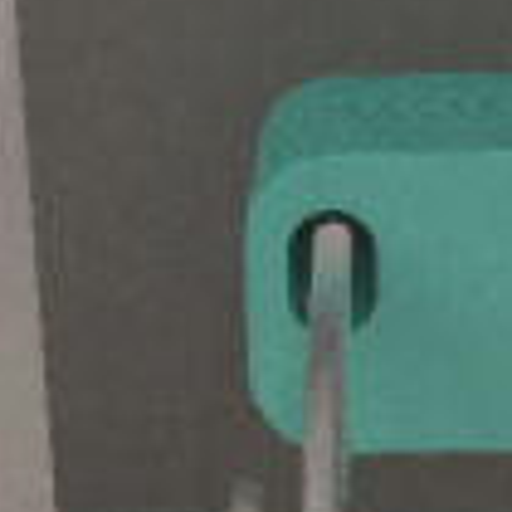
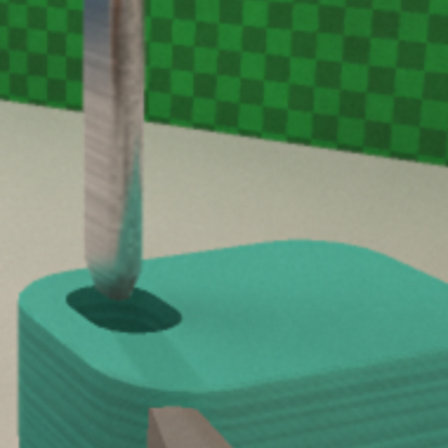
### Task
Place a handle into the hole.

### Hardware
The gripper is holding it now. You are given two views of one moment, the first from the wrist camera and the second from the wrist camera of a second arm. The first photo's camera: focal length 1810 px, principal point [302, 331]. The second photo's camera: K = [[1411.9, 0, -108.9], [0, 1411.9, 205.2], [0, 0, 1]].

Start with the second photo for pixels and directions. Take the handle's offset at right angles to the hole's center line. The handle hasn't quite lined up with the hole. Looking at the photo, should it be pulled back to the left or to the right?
It should be pulled back to the right.

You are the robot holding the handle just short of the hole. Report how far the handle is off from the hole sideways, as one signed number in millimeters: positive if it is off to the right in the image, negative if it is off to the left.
-1.4 mm

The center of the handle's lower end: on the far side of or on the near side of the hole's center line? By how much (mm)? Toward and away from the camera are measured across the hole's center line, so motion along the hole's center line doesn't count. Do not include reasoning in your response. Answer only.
3.1 mm to the far side

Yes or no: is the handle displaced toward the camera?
No
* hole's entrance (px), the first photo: [332, 274]
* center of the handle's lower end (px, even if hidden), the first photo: [333, 252]
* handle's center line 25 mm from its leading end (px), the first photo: [331, 317]
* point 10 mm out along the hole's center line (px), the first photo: [332, 299]
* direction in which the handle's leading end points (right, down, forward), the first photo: [0.03, -0.35, 0.94]
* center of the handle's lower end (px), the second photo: [112, 292]
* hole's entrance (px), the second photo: [122, 307]
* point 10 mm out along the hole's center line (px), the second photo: [124, 233]
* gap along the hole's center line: 1.0 mm
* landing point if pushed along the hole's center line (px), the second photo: [112, 299]
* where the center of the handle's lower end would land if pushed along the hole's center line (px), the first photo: [333, 250]

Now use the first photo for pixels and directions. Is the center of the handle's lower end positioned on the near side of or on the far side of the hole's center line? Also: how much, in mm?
3.4 mm to the near side

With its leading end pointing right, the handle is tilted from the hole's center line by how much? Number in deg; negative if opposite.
0
